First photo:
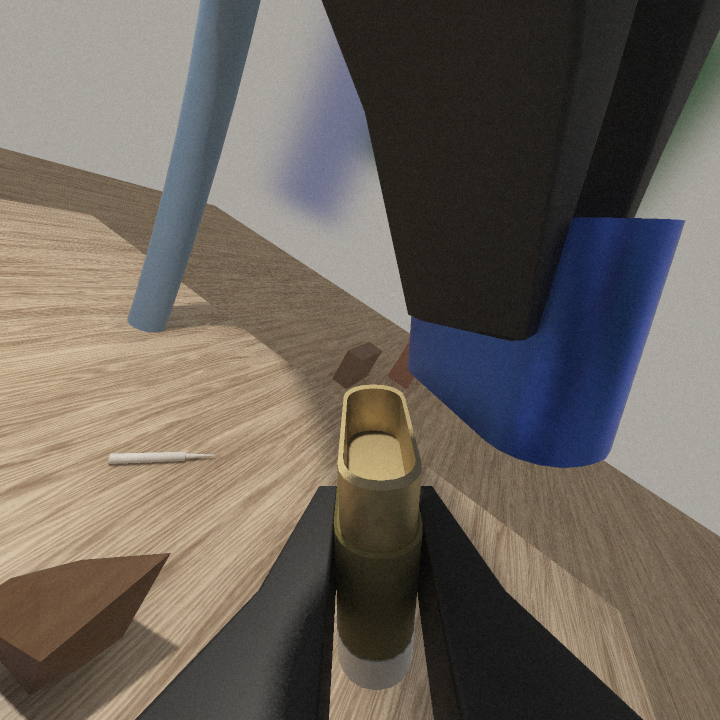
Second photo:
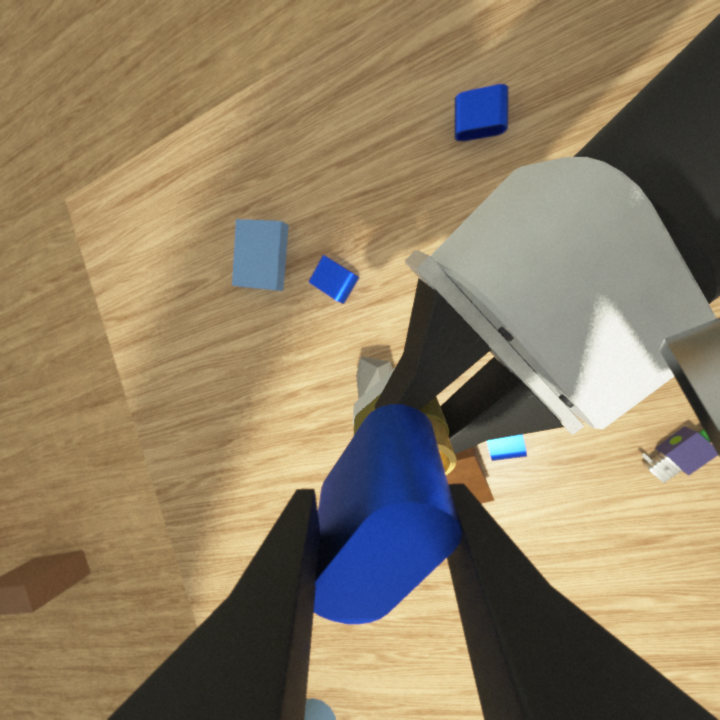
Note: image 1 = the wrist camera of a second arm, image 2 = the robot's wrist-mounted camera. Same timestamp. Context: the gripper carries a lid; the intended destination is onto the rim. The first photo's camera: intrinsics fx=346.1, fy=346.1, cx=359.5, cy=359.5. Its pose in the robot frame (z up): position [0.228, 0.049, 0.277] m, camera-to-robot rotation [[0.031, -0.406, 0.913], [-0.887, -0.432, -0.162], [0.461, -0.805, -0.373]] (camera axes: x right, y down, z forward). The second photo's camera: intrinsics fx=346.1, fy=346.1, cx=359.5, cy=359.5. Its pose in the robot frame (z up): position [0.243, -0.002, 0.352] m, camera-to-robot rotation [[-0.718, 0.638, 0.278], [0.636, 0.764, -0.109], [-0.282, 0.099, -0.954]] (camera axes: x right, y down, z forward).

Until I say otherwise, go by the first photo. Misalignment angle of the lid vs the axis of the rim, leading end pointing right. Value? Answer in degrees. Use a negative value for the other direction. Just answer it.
-1
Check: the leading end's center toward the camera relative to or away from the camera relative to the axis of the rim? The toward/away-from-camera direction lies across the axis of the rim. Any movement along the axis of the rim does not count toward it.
toward
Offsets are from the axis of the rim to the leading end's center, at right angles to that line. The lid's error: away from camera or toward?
Toward the camera.
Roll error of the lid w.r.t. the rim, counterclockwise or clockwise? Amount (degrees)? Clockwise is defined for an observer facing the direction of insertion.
counterclockwise, 17°
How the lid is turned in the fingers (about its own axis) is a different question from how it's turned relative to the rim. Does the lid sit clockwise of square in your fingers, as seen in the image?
Yes
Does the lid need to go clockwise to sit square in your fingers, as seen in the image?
No
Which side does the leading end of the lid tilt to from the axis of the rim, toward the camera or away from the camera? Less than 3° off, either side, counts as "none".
none
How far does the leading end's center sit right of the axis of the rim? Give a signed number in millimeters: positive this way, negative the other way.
21.7
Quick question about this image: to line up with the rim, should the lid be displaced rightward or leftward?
It should be displaced leftward.
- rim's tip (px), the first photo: x=376, y=424
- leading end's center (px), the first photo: x=486, y=395
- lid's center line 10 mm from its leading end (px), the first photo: x=494, y=346
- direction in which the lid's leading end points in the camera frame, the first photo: [-0.02, 0.94, 0.35]
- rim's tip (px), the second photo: x=404, y=482
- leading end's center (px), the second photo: x=374, y=463
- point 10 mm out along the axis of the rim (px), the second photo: x=408, y=506
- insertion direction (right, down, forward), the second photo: [-0.02, -0.47, 0.89]
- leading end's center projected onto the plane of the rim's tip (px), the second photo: x=372, y=440
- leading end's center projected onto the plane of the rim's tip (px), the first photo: x=480, y=438
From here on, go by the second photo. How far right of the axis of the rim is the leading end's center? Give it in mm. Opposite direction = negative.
-8.8
